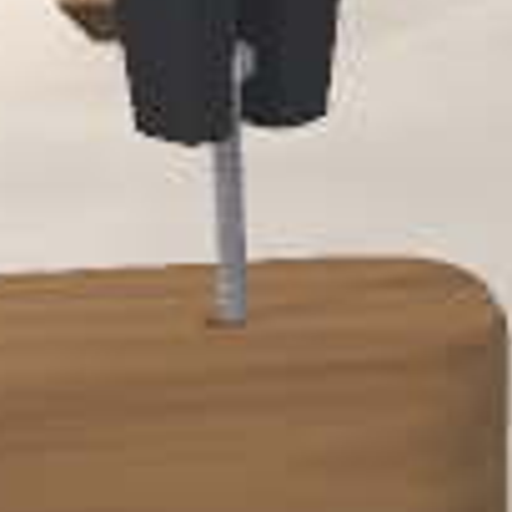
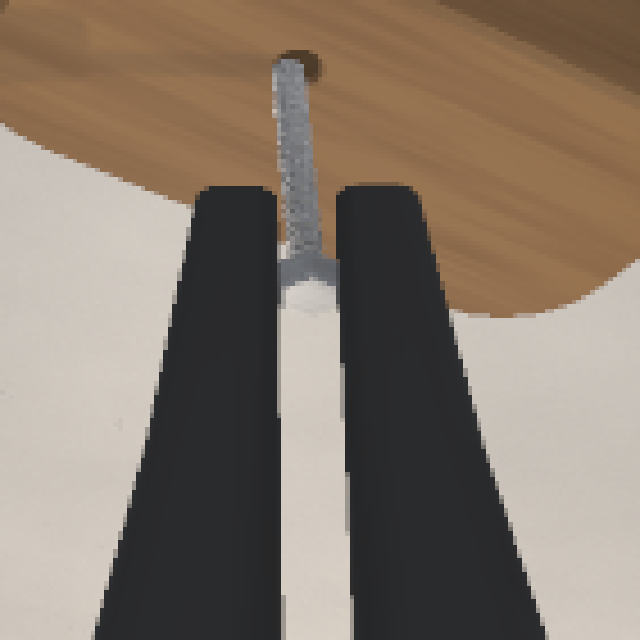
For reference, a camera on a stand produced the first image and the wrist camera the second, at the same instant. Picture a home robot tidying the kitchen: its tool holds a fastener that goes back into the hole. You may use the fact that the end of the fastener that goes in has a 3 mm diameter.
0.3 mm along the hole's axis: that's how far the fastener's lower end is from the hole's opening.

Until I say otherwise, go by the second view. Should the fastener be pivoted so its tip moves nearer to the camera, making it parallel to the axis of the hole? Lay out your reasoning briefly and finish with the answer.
Tip at x=287, y=69
20 mm back along its center line: x=303, y=235
If it were straight, that would be at x=290, y=244
The difference has a component of 8.3 px nearer to the camera
At about 7.6 px/mm, that's 8.3 / 7.6 = 1.1 mm
Its back end leans asin(1.1 / 20) = 3° that way, so its tip points further from the camera
So: Yes
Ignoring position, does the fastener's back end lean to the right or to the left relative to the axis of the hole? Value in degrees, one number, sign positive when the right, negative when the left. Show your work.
Tip at x=287, y=69
20 mm back along its center line: x=303, y=235
If it were straight, that would be at x=290, y=244
The difference has a component of 13.4 px to the right
At about 12.31 px/mm, that's 13.4 / 12.31 = 1.1 mm
Its back end leans asin(1.1 / 20) = 3° that way, so its tip points to the left
So: 3
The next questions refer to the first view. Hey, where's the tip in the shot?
x=233, y=316
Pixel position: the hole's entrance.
x=225, y=321
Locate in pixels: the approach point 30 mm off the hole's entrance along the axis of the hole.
x=215, y=8
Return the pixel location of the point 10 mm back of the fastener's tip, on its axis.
x=229, y=217
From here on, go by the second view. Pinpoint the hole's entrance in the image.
x=298, y=68
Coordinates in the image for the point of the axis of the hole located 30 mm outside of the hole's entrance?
x=304, y=346
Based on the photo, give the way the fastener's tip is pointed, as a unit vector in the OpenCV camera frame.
[0.02, -0.64, 0.77]
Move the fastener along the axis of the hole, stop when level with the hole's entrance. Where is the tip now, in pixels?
x=287, y=67
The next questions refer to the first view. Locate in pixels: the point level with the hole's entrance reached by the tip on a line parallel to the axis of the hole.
x=233, y=319
